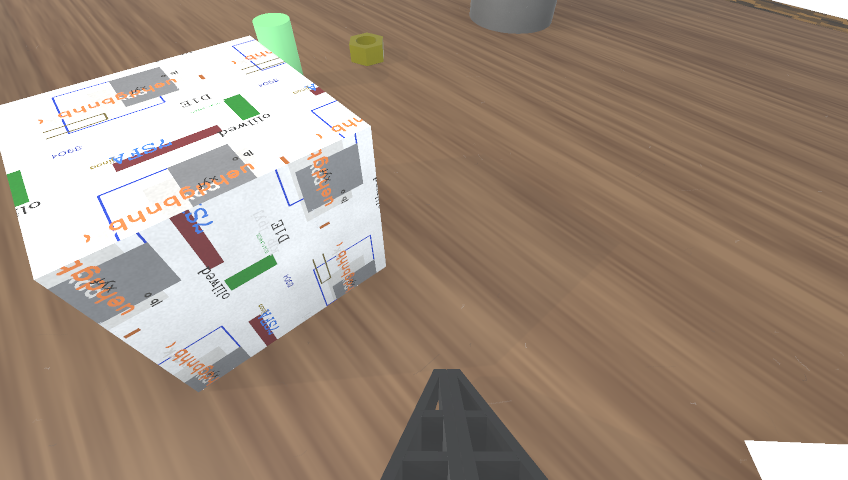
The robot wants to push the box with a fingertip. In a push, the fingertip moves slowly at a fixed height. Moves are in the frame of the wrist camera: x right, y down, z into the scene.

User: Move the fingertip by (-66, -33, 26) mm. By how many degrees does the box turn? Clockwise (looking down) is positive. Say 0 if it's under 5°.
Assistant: 0

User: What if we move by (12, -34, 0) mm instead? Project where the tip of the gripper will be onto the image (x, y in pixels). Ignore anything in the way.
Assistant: (480, 282)

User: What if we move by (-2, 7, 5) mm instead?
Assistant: (439, 391)
